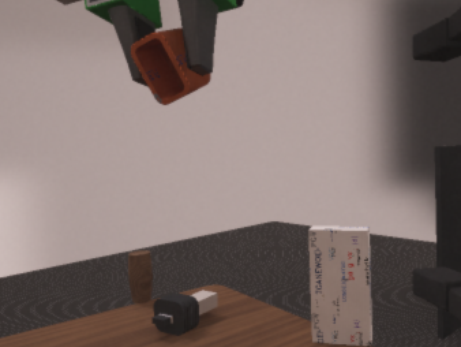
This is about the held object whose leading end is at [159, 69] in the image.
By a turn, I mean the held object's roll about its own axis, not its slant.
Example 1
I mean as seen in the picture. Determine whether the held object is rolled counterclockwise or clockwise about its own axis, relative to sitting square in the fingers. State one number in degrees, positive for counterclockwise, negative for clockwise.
12.6
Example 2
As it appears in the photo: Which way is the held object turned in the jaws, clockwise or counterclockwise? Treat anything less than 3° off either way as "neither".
Counterclockwise
